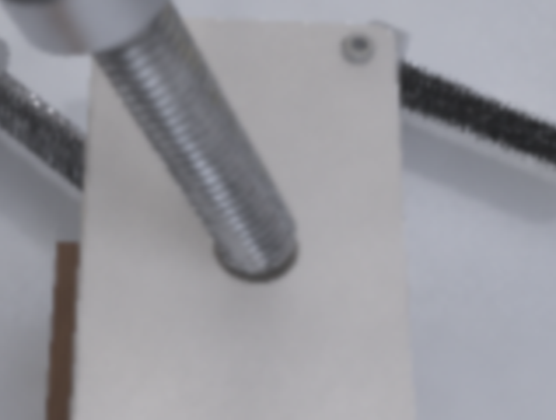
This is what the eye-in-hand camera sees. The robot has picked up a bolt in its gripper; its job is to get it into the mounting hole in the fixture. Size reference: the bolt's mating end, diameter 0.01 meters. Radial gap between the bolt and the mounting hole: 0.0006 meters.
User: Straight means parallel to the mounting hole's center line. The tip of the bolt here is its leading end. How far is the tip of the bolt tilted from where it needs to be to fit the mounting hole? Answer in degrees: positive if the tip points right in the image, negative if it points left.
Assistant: +26°
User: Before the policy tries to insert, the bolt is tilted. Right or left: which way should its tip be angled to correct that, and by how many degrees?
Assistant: Left, 26 degrees
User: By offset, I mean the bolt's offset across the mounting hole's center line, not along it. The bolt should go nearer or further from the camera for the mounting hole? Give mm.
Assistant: Further, 1.8 mm.
